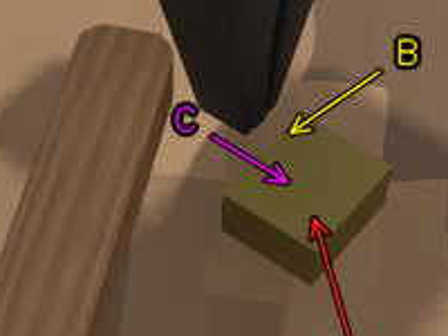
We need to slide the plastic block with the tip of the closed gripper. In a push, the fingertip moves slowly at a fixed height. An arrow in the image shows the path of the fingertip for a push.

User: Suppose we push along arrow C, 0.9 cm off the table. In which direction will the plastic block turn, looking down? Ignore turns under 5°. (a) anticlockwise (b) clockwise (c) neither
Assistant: c
